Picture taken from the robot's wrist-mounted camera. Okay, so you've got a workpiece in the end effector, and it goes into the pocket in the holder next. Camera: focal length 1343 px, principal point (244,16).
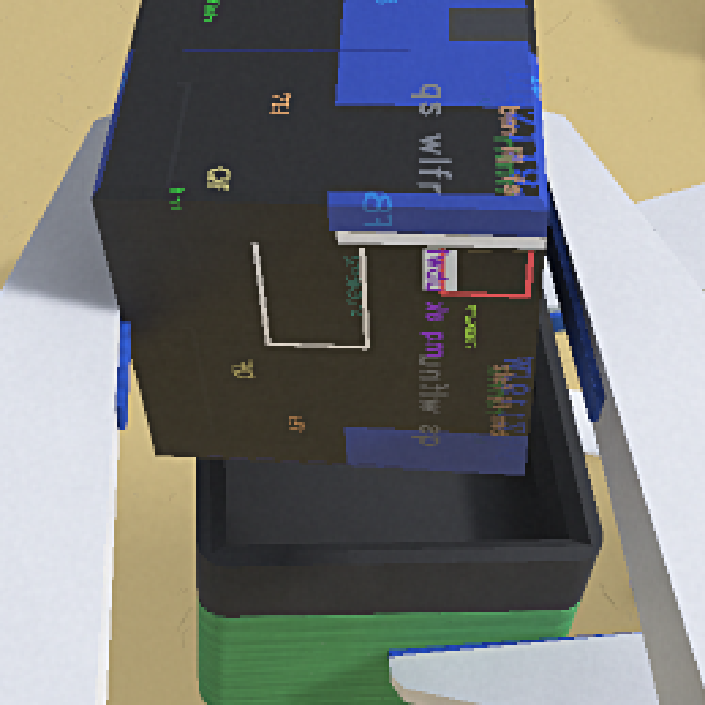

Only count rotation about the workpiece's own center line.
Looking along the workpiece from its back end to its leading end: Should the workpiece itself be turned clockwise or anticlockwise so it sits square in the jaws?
Anticlockwise
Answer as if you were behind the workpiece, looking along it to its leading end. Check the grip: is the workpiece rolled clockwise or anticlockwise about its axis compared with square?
Clockwise
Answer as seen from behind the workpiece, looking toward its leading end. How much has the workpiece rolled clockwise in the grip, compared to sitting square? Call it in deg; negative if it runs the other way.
8
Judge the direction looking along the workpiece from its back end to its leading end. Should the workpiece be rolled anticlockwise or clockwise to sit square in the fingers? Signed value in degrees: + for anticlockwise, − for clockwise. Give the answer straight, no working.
8
